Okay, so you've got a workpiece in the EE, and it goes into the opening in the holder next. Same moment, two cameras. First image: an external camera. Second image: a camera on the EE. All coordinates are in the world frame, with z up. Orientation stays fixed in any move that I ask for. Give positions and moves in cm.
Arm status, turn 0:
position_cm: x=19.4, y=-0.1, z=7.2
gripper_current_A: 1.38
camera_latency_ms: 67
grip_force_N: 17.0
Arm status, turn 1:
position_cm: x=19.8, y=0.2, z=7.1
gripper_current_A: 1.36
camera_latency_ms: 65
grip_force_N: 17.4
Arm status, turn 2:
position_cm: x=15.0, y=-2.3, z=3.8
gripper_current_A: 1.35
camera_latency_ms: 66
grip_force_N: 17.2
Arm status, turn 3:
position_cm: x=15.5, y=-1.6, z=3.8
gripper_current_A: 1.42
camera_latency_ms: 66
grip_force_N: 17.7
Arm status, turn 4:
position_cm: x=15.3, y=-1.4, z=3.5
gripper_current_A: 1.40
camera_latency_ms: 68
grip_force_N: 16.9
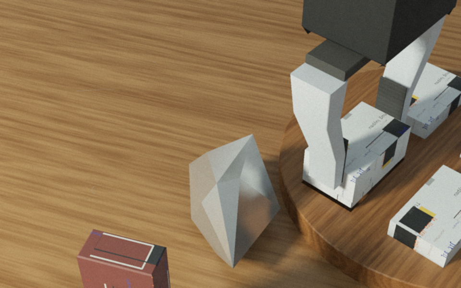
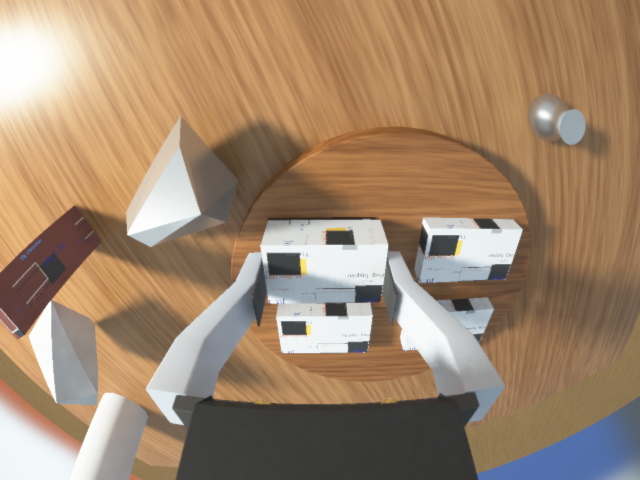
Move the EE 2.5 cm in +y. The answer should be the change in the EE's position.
x=0.0, y=2.5, z=0.0

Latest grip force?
16.9 N

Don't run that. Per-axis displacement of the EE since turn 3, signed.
x=-0.2, y=0.2, z=-0.3
